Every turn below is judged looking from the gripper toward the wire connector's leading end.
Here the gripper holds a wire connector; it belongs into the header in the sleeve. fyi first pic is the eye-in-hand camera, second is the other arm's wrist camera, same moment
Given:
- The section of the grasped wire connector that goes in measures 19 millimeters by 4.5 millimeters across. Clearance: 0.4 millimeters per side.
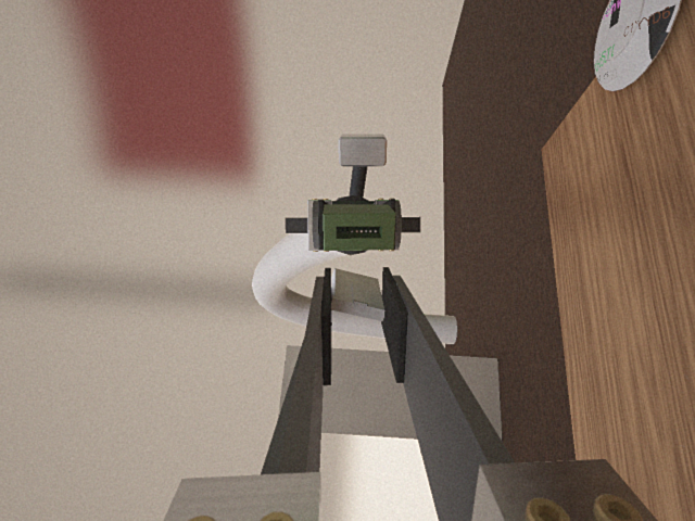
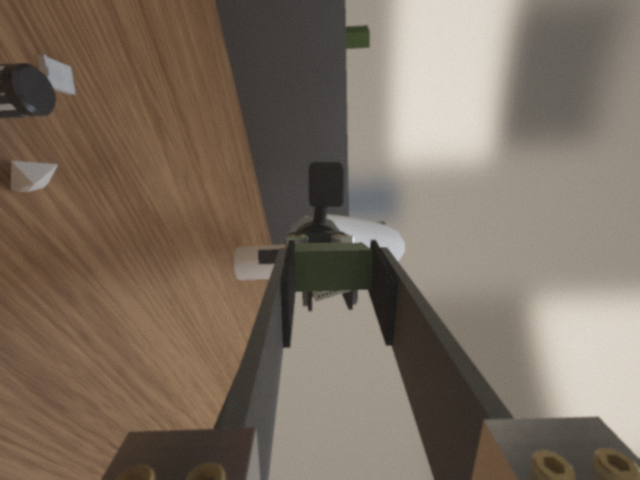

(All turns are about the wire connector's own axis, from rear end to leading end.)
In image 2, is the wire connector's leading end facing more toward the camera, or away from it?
Toward
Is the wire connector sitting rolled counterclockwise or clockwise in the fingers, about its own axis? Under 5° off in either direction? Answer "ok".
Clockwise
